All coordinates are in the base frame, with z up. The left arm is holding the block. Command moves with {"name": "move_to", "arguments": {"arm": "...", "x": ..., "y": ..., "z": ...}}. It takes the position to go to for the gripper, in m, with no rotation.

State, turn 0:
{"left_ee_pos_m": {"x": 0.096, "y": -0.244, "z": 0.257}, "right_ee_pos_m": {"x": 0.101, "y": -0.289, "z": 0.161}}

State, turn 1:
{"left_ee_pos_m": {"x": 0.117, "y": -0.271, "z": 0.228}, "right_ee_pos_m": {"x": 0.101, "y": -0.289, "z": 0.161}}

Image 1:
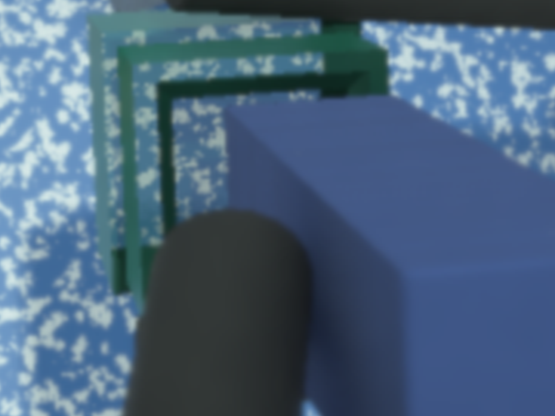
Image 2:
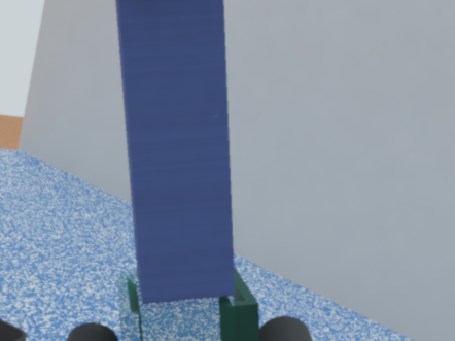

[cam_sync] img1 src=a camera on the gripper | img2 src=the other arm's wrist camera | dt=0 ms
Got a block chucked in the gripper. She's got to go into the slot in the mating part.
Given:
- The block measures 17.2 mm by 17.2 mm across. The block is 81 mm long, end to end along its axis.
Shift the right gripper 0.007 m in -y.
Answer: {"name": "move_to", "arguments": {"arm": "right", "x": 0.101, "y": -0.296, "z": 0.161}}
